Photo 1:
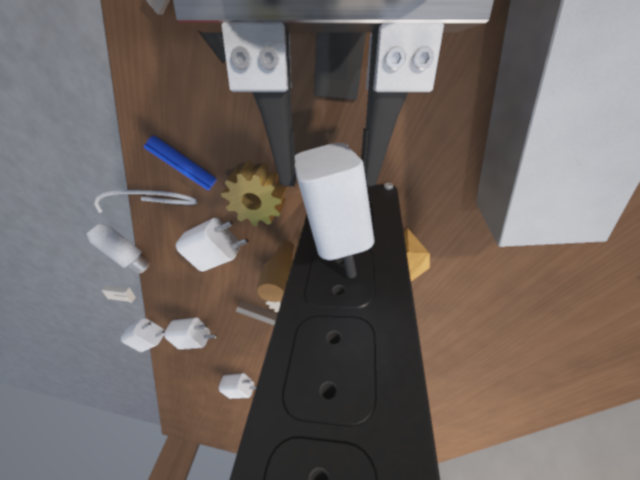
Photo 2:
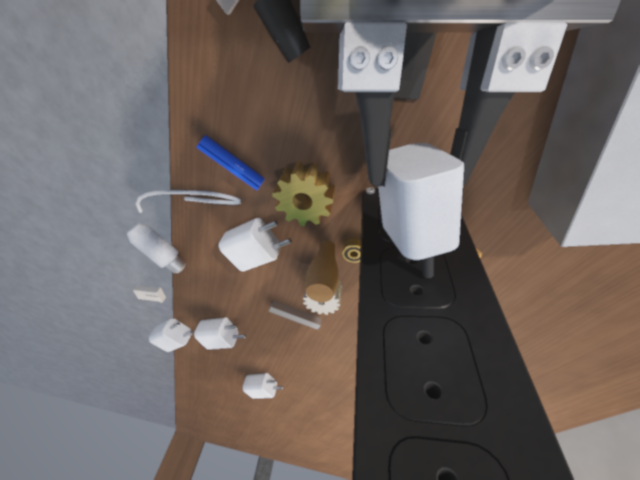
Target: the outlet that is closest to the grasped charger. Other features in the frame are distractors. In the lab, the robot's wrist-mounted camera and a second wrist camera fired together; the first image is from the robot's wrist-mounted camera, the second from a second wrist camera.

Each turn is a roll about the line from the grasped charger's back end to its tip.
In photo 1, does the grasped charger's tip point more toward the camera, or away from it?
Away

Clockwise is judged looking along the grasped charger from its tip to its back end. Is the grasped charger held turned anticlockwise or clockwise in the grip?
Clockwise

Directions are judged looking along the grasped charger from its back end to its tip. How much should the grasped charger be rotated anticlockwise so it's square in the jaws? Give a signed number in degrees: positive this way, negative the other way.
-9

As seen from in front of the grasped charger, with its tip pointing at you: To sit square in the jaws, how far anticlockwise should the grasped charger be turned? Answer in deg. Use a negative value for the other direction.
9
